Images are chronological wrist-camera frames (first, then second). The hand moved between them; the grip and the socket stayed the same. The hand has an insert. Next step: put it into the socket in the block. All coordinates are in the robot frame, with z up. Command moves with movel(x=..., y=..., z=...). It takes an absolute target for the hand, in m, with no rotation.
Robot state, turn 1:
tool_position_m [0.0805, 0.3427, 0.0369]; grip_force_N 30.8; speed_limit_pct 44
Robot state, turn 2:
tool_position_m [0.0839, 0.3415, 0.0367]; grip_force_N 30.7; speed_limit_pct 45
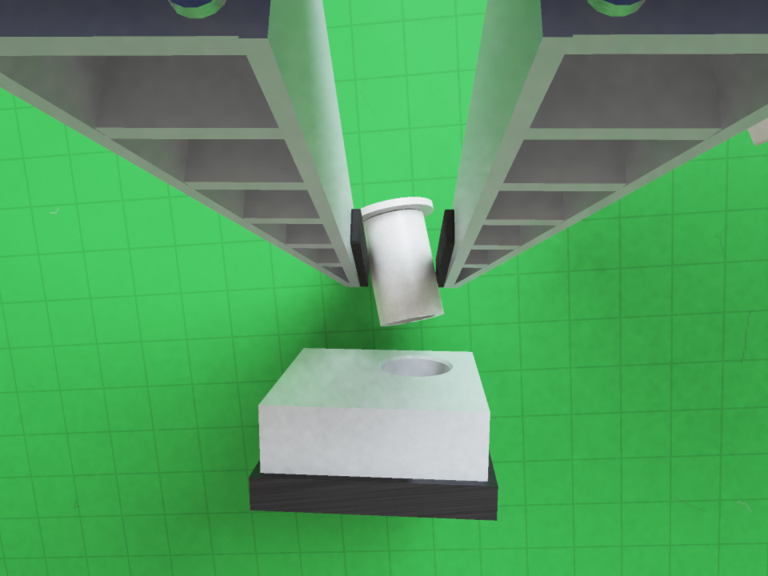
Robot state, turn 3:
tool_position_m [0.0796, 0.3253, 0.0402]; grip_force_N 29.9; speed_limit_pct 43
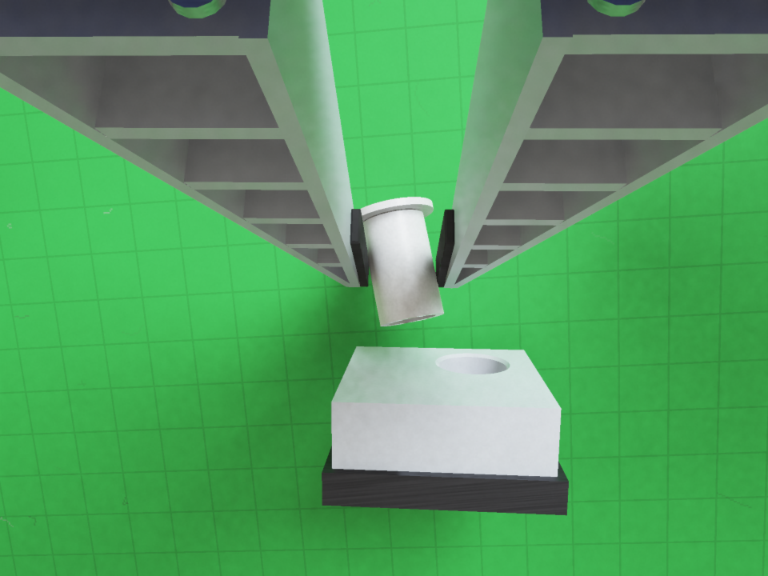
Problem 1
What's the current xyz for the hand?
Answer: [0.0796, 0.3253, 0.0402]
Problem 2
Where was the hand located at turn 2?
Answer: [0.0839, 0.3415, 0.0367]
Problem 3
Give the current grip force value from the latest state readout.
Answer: 29.9 N
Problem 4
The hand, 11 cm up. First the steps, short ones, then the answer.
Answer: Now at [0.0796, 0.3253, 0.0402]
Move by [0.0000, 0.0000, 0.1100]
x: 0.0796 + 0.0000 = 0.0796
y: 0.3253 + 0.0000 = 0.3253
z: 0.0402 + 0.1100 = 0.1502
Final answer: movel(x=0.0796, y=0.3253, z=0.1502)
